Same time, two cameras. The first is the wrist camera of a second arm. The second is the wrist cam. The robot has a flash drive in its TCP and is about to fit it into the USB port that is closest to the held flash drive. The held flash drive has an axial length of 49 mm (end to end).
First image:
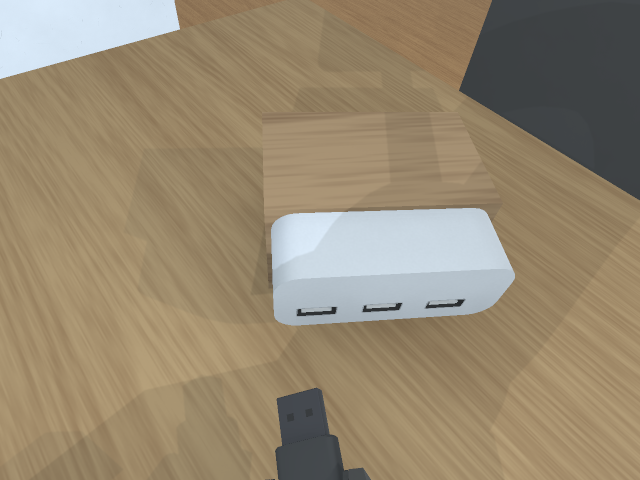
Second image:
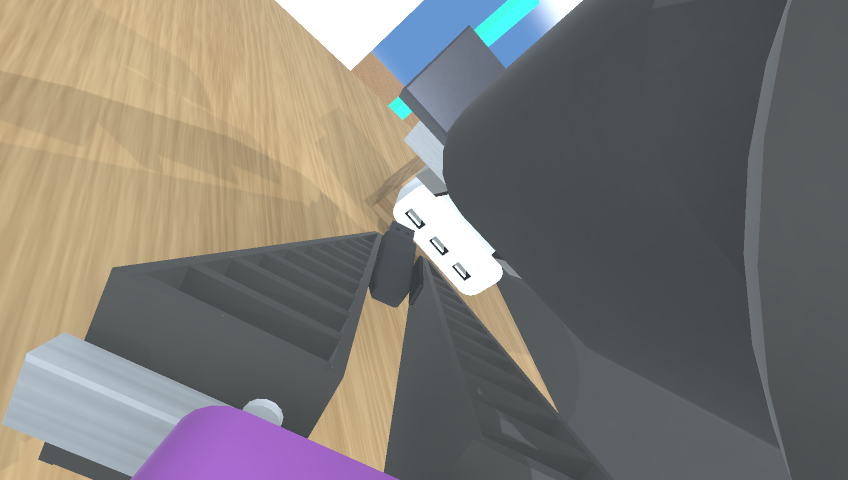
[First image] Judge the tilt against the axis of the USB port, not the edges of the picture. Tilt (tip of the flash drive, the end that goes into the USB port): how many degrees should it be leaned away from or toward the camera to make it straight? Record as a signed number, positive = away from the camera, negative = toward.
5°

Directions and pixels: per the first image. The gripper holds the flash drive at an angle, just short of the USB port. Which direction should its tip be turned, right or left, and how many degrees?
Right, 5 degrees

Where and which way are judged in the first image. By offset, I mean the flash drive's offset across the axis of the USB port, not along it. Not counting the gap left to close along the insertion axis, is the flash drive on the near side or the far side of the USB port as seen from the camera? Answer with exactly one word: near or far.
near

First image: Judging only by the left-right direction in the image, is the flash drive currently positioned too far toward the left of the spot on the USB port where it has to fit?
Yes

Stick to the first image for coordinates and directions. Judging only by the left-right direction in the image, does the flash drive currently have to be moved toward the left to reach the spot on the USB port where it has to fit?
No

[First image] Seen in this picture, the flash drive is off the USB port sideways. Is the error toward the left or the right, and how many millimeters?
Toward the left, 7.2 mm
